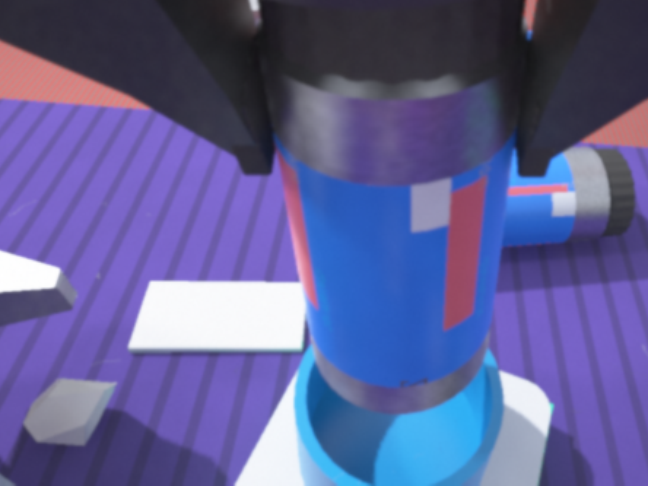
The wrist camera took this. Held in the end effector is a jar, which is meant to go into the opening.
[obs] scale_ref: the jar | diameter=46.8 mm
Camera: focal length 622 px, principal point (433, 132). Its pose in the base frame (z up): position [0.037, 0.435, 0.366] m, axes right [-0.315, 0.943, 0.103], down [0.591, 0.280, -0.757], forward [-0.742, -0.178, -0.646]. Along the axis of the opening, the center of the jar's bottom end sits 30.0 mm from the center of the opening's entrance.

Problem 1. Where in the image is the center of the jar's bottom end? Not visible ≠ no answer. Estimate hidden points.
(401, 332)

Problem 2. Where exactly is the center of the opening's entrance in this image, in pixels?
(400, 388)

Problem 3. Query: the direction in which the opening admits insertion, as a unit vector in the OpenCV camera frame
[-0.10, 0.76, 0.65]

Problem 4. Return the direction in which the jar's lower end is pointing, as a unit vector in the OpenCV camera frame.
[-0.02, 0.78, 0.63]

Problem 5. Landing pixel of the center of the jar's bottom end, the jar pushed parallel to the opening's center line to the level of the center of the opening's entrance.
(394, 387)

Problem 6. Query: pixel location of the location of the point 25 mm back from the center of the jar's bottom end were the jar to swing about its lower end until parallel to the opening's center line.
(408, 276)

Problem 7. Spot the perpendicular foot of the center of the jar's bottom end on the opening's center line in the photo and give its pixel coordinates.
(408, 333)

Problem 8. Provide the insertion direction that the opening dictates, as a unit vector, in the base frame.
[0.00, 0.00, -1.00]

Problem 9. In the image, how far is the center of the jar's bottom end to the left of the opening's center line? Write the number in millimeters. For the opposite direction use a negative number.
2

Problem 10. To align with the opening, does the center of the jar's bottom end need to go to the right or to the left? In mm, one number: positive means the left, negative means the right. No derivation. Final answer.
-2

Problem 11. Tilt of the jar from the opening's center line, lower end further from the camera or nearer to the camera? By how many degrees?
nearer, 1°

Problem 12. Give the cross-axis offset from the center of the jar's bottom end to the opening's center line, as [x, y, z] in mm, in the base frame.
[-0.4, 1.8, 0.0]
